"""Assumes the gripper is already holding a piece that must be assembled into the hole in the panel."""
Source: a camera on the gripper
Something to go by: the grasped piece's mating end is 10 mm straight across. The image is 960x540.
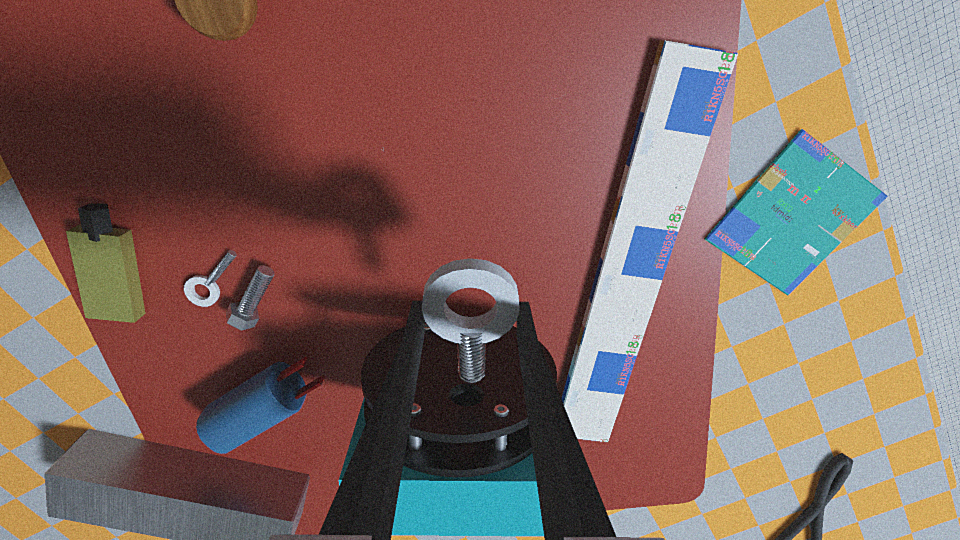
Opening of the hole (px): (466, 394)
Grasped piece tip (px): (471, 373)
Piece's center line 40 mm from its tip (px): (470, 285)
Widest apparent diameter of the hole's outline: 29 px
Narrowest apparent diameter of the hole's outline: 19 px
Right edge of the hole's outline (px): (481, 394)
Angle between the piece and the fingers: 79°
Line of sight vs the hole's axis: 51°
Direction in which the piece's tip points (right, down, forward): [0.01, 0.82, 0.57]
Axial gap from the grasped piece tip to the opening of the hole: 1.09 cm
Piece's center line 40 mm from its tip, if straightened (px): (473, 273)
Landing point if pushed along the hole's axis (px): (471, 397)
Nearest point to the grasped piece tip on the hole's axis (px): (466, 370)
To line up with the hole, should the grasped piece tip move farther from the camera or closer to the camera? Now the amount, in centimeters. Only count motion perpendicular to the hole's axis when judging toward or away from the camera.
Farther, 0.15 cm
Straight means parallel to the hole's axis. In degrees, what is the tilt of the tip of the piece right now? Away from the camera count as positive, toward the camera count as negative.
+11°
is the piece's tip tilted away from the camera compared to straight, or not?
yes
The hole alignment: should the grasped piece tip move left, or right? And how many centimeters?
Left, 0.18 cm
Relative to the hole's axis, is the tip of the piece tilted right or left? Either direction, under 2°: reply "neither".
neither
